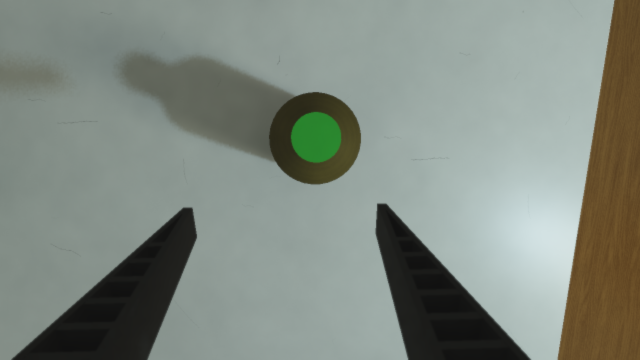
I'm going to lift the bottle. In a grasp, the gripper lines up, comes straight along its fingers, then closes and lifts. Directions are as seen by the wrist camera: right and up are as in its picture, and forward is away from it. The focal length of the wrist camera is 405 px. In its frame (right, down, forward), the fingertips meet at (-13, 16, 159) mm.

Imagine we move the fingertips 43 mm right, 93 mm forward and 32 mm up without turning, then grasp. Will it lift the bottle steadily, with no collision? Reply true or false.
false

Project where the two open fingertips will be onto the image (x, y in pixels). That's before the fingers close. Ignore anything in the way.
(310, 154) and (423, 152)

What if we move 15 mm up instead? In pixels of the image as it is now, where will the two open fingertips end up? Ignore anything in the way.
(194, 183) and (376, 180)

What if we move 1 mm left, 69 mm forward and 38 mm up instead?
(231, 141) and (357, 139)

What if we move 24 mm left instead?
(133, 222) and (315, 218)

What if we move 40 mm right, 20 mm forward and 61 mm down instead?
(299, 357) and (459, 352)

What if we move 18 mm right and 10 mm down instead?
(240, 248) and (421, 244)

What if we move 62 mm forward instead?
(230, 210) and (360, 207)

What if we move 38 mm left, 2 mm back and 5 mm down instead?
(95, 235) and (279, 231)

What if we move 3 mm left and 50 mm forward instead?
(219, 211) and (357, 208)
